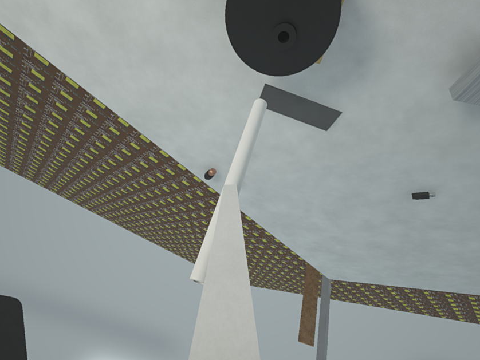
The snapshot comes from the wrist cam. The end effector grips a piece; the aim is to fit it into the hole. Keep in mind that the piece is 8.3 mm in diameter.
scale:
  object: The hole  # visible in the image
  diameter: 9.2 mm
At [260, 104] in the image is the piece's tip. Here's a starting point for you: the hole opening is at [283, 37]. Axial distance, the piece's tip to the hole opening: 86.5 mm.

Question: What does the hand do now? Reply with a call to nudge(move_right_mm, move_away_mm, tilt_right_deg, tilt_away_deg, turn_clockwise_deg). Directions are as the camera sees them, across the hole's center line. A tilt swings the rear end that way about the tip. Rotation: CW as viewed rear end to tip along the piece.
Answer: nudge(0.1, -0.1, 0, 0, 0)
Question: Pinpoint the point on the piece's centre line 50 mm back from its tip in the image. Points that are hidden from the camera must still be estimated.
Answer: [239, 166]
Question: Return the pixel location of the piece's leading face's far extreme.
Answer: [258, 109]
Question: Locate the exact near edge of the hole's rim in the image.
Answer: [285, 31]
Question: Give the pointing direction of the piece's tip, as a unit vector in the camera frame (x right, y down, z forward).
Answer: [0.29, -0.81, 0.51]
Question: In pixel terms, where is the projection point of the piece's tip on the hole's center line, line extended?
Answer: [260, 104]
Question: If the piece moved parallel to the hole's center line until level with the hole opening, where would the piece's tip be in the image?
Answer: [283, 37]
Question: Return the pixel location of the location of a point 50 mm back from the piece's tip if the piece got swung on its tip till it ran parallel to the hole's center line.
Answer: [239, 166]
